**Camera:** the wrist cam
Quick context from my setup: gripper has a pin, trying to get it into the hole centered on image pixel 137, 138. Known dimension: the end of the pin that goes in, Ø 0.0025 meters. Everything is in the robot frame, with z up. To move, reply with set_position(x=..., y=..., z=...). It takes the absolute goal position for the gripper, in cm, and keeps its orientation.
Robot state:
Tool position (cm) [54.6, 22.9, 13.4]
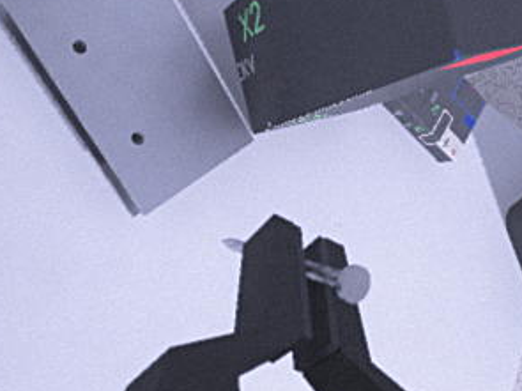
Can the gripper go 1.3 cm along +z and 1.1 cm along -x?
set_position(x=53.5, y=22.9, z=14.7)
